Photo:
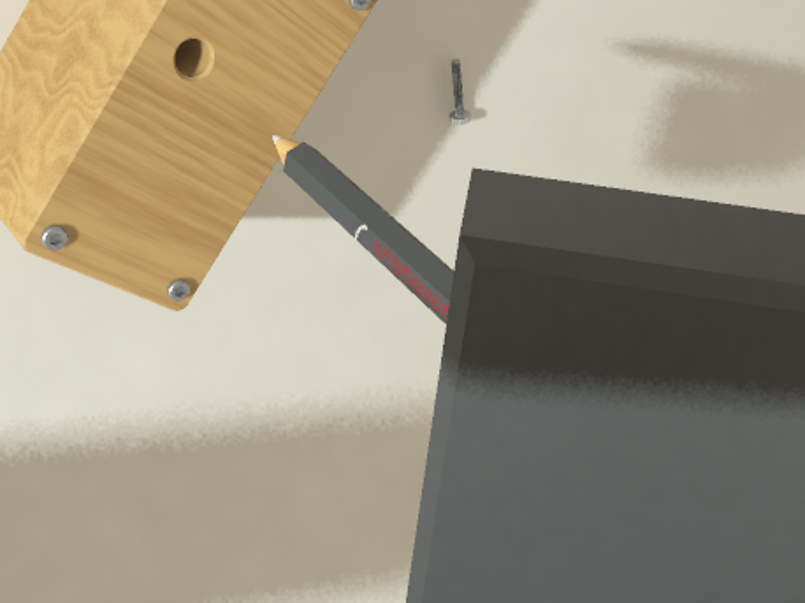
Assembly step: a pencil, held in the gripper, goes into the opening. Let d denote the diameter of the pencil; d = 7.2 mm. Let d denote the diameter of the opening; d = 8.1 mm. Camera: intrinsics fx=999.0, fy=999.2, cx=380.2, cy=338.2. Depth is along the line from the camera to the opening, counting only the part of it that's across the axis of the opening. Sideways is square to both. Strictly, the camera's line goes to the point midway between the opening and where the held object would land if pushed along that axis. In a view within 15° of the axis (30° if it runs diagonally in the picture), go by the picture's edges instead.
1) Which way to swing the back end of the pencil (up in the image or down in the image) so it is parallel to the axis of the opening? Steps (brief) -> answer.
Leading end at [274, 136]
30 mm back along its center line: [366, 221]
If it were straight, that would be at [367, 202]
The difference has a component of 16.4 px down in the image
At about 6.26 px/mm, that's 16.4 / 6.26 = 2.6 mm
Its back end leans asin(2.6 / 30) = 5° that way, so its leading end points up in the image
Final answer: Up

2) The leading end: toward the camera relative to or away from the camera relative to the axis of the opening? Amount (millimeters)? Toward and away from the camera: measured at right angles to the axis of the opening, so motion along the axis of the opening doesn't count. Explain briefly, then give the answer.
Leading end at [274, 136], opening at [194, 59]
Gap along the axis ≈ 40.7 mm
Pushed straight in, it lands at [176, 68]
Its miss has a component of 9.5 px toward the camera
Scale that way ≈ 4.37 px/mm
Offset = 9.5 / 4.37 = 2.2 mm
Final answer: 2.2 mm toward

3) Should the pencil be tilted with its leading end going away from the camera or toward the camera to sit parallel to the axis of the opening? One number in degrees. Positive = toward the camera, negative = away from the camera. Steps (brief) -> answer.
If it were straight, the pencil would be seen about 36° from end-on
It's seen about 41° from end-on
Its back end leans 41 - 36 = 5° away from the camera, so its leading end points toward the camera
Final answer: -5

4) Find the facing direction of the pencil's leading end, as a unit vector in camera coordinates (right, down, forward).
[-0.56, -0.58, 0.59]

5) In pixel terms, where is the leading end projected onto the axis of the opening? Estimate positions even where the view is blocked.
[293, 125]
